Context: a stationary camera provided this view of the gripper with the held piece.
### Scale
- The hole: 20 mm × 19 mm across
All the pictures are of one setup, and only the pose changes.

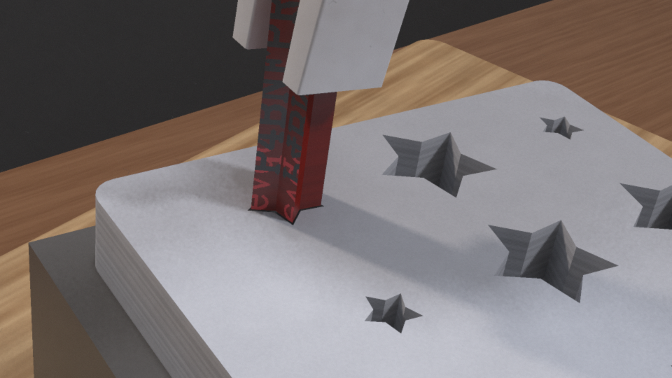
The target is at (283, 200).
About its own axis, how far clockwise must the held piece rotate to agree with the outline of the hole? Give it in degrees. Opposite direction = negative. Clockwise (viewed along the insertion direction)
0
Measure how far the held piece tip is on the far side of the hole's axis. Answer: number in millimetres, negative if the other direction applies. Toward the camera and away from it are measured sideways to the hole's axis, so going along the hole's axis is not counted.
0
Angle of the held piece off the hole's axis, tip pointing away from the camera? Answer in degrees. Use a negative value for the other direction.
0
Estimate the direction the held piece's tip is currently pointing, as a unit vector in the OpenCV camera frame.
[-0.13, 0.82, 0.55]

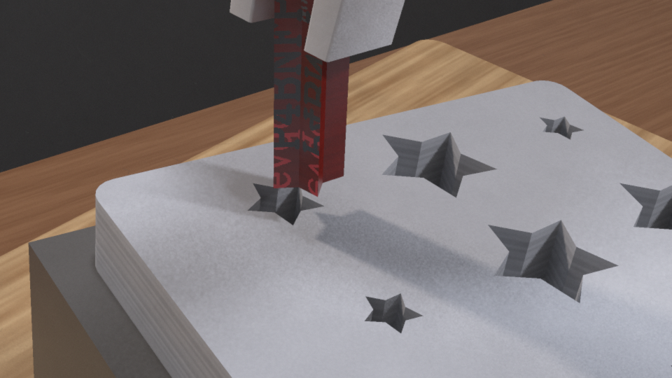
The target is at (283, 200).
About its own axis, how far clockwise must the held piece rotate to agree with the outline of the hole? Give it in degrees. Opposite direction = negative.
4
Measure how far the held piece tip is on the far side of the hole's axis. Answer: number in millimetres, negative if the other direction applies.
-2
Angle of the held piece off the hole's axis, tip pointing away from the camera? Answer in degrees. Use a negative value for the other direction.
1
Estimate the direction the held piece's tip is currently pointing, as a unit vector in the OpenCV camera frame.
[-0.04, 0.82, 0.57]

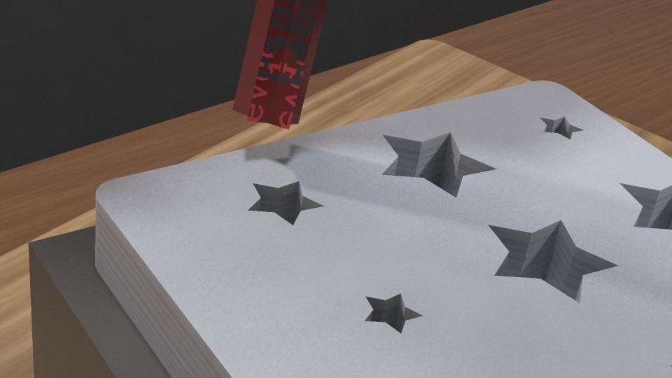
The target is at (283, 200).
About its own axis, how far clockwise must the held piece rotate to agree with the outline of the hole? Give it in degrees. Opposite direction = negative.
24
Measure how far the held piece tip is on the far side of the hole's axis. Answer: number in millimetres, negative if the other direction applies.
23
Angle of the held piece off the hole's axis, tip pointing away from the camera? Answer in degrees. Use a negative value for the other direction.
-20
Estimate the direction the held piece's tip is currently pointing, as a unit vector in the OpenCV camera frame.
[-0.24, 0.94, 0.22]
